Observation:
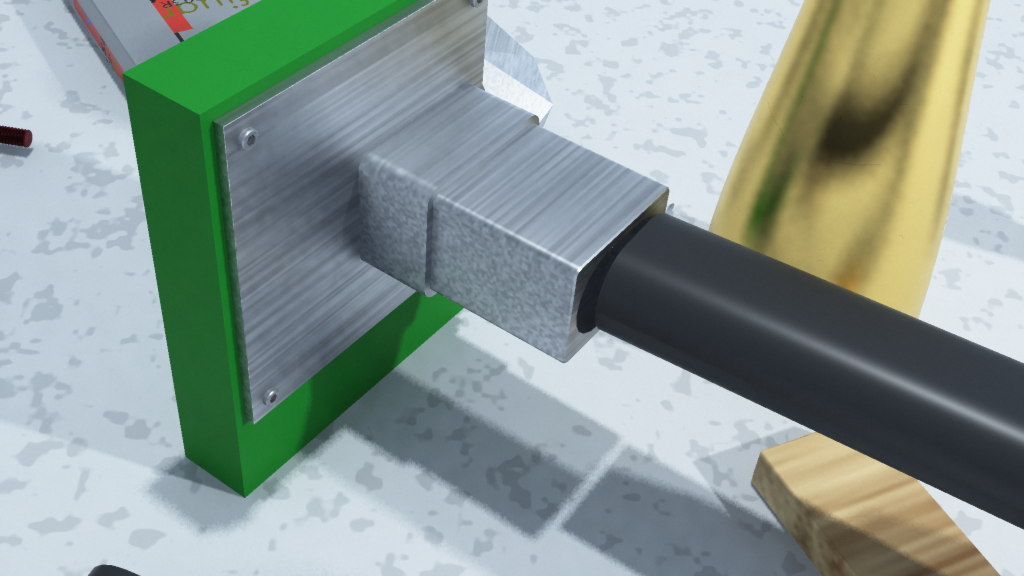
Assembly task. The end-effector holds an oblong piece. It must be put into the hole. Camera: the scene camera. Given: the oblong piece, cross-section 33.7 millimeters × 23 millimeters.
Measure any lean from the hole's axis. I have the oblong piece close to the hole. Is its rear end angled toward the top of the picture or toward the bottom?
Top
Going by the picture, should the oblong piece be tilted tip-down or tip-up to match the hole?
tip-up
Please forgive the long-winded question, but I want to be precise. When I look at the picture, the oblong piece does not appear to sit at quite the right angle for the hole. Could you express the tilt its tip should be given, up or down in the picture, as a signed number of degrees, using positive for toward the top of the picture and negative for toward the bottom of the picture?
+3°
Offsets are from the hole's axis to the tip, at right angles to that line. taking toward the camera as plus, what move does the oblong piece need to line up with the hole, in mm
+1.4 mm
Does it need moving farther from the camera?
No.
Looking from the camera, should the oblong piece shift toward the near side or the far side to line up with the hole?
Near side
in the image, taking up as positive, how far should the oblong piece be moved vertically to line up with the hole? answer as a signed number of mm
-2.4 mm
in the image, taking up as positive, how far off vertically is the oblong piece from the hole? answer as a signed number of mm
+2.4 mm
